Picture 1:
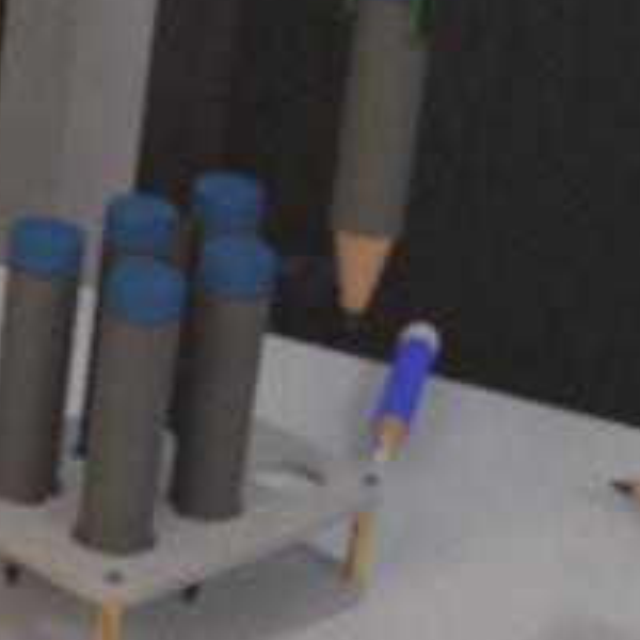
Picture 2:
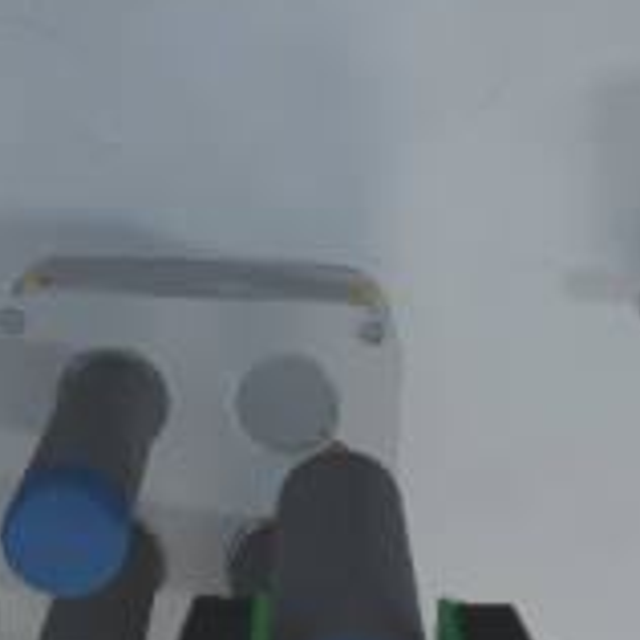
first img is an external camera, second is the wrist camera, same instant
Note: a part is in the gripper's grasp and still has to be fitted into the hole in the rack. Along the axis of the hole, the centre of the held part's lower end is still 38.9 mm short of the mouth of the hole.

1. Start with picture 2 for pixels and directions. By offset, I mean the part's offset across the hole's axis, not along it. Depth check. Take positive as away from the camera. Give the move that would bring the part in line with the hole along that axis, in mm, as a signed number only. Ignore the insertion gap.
+5.7
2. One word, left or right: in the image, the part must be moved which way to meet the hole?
left
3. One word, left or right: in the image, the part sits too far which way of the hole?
right
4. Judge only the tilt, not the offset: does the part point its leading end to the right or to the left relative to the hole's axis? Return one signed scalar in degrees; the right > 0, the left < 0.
1
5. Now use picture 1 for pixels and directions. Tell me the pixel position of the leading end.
(350, 332)
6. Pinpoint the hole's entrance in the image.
(286, 472)
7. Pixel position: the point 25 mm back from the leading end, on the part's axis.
(364, 233)
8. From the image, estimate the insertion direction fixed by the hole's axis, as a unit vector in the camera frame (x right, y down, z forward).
[-0.14, 0.89, 0.43]
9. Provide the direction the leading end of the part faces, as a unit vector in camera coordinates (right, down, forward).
[-0.12, 0.90, 0.43]
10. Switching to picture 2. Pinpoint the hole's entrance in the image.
(284, 407)
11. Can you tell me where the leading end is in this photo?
(335, 444)
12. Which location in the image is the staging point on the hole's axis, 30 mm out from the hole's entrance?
(285, 463)
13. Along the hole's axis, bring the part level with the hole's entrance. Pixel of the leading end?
(326, 373)
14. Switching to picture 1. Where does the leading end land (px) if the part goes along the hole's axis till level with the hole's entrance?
(325, 477)
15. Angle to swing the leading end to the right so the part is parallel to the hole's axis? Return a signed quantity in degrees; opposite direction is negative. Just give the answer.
-1
